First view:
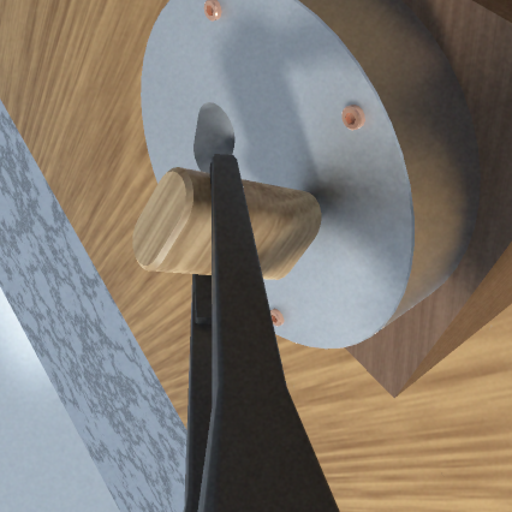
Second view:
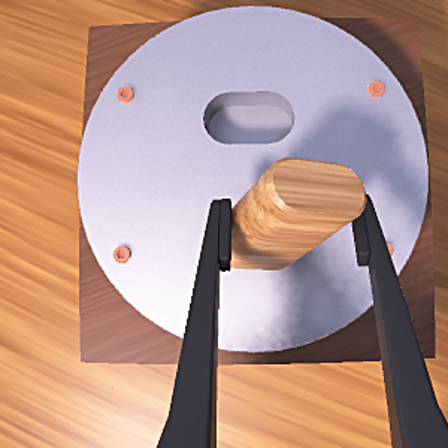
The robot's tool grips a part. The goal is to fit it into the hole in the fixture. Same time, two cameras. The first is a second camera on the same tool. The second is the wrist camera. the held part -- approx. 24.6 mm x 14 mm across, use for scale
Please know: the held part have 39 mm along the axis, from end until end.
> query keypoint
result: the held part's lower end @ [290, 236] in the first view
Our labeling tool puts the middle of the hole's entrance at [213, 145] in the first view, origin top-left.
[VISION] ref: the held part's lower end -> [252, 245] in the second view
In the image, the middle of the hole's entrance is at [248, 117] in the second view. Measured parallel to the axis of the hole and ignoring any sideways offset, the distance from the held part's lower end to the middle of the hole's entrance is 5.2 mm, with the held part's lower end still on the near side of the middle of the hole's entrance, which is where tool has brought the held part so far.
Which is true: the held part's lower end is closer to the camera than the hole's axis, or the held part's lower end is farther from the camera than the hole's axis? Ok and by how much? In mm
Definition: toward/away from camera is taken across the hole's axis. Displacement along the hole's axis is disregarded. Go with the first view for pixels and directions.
Closer, 21 mm
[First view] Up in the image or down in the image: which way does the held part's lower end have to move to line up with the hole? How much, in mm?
Up, 30 mm
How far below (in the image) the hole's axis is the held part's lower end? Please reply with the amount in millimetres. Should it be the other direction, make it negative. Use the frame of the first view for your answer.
30
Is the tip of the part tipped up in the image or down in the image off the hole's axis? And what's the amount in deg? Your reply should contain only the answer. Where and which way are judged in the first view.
Down, 27°
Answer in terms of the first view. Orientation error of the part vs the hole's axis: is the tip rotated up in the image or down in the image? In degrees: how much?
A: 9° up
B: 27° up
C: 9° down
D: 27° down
D
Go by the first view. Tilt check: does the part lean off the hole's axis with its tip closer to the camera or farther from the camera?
Farther
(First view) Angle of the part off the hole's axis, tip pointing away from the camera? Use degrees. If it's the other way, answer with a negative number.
12
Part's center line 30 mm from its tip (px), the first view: [193, 223]
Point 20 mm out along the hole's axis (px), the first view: [154, 169]
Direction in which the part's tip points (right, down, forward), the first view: [0.80, 0.10, 0.59]
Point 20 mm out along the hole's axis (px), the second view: [245, 96]
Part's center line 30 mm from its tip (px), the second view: [301, 203]
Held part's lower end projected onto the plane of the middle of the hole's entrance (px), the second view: [253, 247]
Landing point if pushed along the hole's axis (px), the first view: [305, 228]
